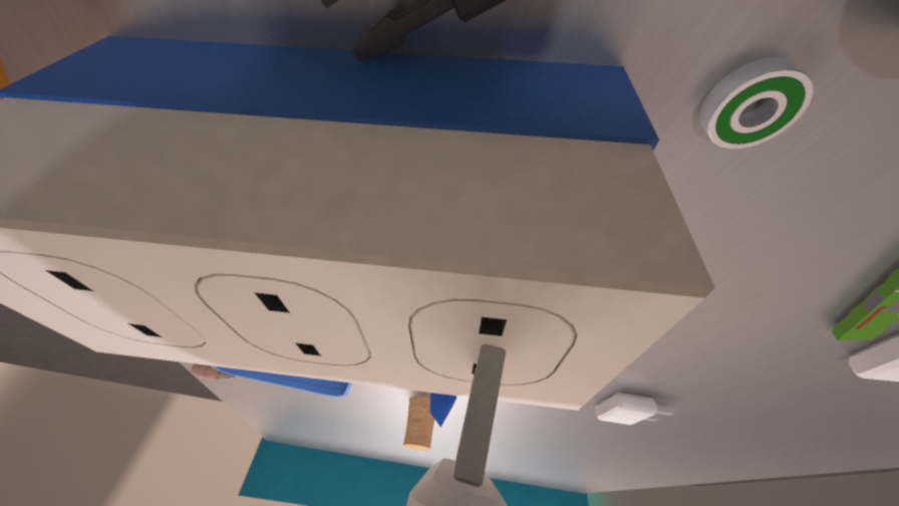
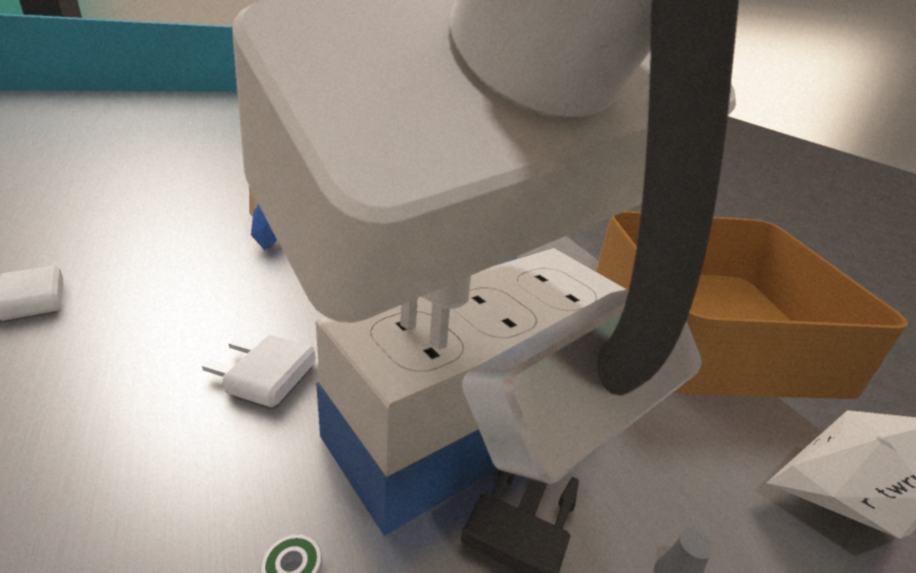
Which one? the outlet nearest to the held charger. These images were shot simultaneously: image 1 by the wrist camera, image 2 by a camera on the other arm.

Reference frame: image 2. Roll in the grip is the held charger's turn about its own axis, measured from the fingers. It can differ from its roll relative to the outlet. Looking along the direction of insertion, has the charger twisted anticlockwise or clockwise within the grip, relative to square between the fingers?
anticlockwise
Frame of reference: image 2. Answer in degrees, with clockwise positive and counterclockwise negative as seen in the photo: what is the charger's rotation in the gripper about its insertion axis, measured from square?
-2.8°
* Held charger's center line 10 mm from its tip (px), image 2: [423, 313]
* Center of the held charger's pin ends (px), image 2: [422, 336]
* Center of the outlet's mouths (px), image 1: [486, 351]
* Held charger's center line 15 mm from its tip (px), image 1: [470, 447]
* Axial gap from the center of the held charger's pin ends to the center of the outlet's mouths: 3.9 mm
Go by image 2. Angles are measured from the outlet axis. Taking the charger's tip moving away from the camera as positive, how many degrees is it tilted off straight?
-14.0°
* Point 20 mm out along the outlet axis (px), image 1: [481, 459]
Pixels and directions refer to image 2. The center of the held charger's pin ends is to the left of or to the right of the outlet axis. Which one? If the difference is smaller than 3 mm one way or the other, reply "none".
none
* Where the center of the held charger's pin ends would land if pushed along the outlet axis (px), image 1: [488, 343]
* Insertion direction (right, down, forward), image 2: [-0.09, 0.85, 0.52]
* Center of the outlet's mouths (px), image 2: [416, 338]
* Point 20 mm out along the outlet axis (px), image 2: [419, 298]
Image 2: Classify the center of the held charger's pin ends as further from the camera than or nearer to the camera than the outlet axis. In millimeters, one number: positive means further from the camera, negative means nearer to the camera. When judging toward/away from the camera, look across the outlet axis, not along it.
-3.2
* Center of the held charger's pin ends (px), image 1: [487, 361]
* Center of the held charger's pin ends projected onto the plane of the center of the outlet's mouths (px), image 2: [421, 343]
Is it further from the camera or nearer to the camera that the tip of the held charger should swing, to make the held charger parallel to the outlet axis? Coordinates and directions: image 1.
Further
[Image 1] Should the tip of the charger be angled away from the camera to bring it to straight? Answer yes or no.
yes
